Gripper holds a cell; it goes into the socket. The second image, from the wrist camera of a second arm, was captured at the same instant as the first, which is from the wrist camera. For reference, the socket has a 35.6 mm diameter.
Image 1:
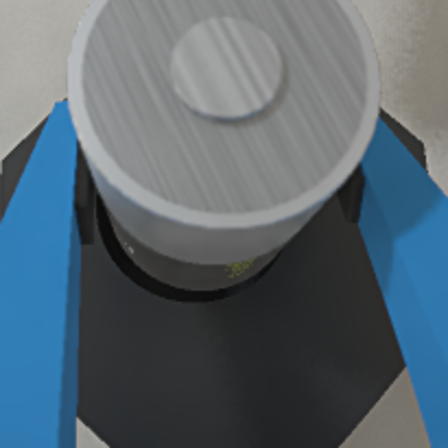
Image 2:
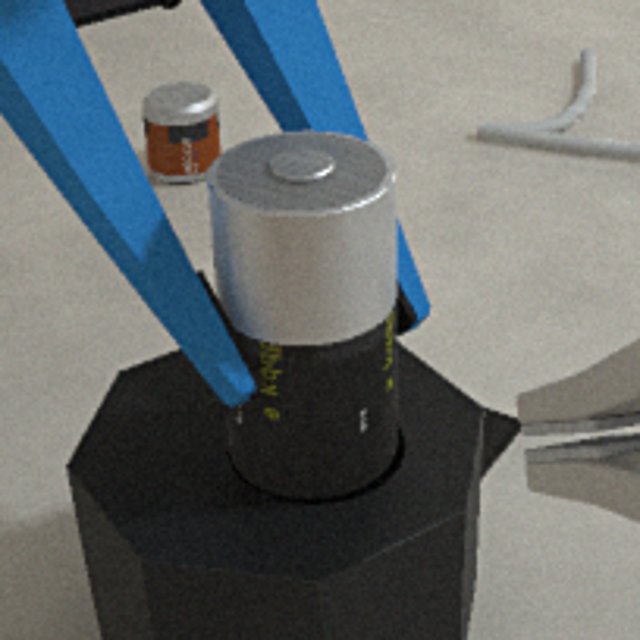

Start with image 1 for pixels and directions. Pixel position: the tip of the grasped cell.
[201, 199]

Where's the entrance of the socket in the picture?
[194, 204]

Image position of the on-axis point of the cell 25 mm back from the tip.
[208, 162]

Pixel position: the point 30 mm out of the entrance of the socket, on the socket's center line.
[201, 160]

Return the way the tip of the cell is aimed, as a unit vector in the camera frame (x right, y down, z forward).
[-0.01, 0.39, 0.92]

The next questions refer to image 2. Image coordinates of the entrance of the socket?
[316, 446]

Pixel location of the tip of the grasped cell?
[313, 445]

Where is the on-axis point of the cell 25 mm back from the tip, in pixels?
[308, 341]

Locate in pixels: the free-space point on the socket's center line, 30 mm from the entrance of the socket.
[311, 320]

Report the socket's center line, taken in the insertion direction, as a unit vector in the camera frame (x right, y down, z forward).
[-0.02, 0.84, 0.54]

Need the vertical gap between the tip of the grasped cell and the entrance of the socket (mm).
1.2

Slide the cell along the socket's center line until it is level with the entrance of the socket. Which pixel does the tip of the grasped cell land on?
[313, 450]

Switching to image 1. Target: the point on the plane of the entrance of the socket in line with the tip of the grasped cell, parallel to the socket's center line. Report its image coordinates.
[201, 200]

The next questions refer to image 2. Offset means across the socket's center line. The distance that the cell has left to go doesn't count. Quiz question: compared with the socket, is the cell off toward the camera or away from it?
Toward it

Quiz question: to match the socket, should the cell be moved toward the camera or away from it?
Away from it

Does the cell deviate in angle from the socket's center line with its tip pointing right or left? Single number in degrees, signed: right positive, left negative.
0.0

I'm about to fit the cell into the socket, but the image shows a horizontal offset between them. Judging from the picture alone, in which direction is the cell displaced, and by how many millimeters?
Left, 0.7 mm.

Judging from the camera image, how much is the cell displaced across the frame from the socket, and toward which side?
0.7 mm toward the left
